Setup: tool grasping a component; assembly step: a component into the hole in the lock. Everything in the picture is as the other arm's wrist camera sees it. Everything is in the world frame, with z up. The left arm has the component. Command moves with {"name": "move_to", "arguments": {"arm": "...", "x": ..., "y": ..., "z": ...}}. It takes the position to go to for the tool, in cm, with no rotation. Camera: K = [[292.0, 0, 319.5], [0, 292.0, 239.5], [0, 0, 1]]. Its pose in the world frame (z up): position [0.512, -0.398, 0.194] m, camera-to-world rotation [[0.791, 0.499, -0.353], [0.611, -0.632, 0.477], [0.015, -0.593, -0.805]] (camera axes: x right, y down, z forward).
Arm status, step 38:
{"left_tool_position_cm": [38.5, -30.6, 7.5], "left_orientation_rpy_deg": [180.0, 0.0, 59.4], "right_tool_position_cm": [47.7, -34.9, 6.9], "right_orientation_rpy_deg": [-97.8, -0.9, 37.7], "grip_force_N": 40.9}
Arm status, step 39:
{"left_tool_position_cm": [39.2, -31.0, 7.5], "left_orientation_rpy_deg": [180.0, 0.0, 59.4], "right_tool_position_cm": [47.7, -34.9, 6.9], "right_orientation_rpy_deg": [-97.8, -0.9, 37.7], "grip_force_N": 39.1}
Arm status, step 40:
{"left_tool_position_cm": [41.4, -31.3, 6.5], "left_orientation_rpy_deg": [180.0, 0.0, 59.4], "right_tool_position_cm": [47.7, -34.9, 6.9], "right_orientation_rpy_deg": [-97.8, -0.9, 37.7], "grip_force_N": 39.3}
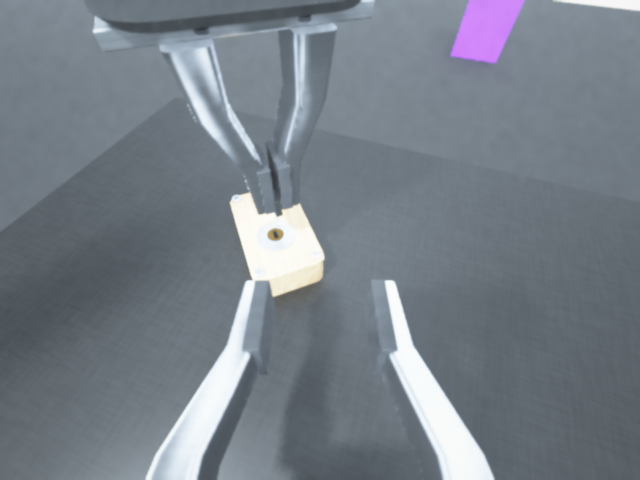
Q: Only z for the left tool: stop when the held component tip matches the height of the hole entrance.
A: {"name": "move_to", "arguments": {"arm": "left", "x": 41.4, "y": -31.3, "z": 5.8}}
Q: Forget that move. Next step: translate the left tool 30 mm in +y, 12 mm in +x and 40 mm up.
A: {"name": "move_to", "arguments": {"arm": "left", "x": 42.6, "y": -28.3, "z": 10.5}}
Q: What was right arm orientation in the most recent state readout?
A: [-97.8, -0.9, 37.7]
